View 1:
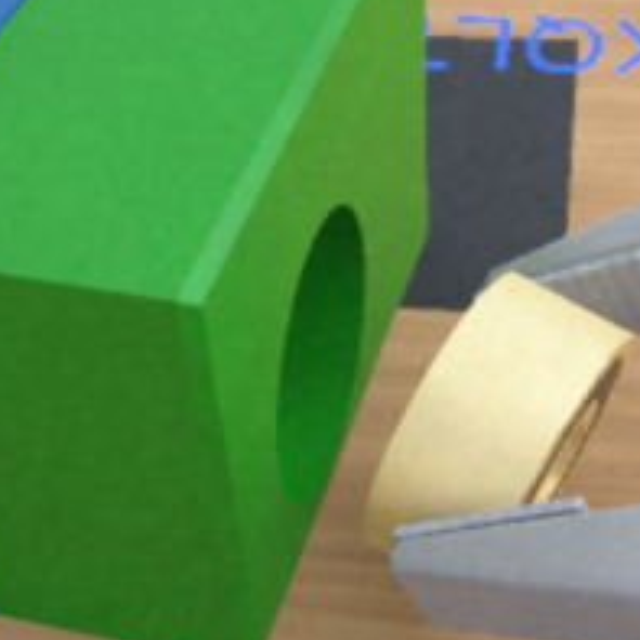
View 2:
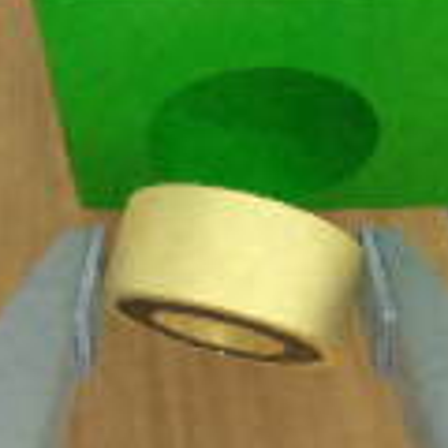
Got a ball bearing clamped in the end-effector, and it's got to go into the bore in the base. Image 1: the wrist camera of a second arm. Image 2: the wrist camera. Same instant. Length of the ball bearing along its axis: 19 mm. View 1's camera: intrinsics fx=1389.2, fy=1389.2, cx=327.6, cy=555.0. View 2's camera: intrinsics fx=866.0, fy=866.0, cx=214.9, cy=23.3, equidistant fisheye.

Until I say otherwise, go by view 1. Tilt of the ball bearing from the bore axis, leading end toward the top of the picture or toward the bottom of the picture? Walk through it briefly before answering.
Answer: Leading end at (442, 409)
10 mm back along its center line: (501, 442)
If it were straight, that would be at (508, 421)
The difference has a component of 22.2 px toward the bottom of the picture
At about 6.91 px/mm, that's 22.2 / 6.91 = 3.2 mm
Its back end leans asin(3.2 / 10) = 19° that way, so its leading end points toward the top of the picture
So: up
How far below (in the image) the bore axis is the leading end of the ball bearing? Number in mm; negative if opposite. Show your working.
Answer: Leading end at (442, 409), bore at (324, 357)
Gap along the axis ≈ 19.1 mm
Pushed straight in, it lands at (318, 388)
Its miss has a component of 32.0 px toward the bottom of the picture
Scale that way ≈ 6.71 px/mm
Offset = 32.0 / 6.71 = 4.8 mm
So: 4.8
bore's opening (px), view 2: (263, 142)
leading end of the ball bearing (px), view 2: (245, 235)
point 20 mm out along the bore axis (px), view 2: (267, 232)
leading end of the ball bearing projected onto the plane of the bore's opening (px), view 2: (243, 150)
